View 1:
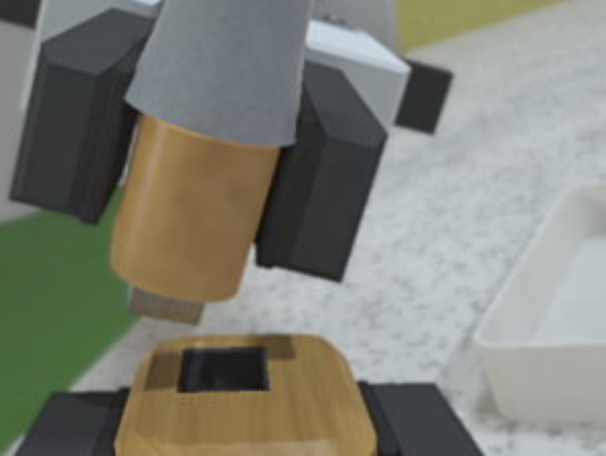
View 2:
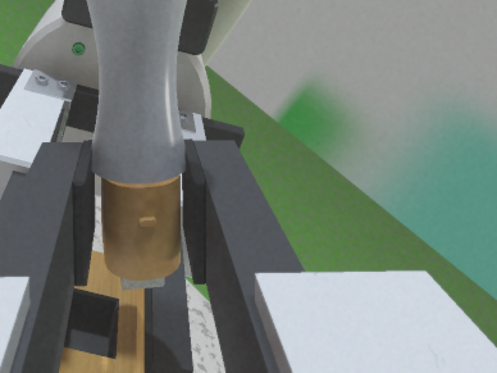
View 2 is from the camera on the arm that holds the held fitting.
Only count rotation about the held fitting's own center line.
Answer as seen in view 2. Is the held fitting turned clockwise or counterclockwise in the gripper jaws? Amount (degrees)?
6.7° counterclockwise

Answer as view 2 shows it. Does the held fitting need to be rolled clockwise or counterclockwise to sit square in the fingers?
clockwise

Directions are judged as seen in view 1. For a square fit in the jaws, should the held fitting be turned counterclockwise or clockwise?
clockwise
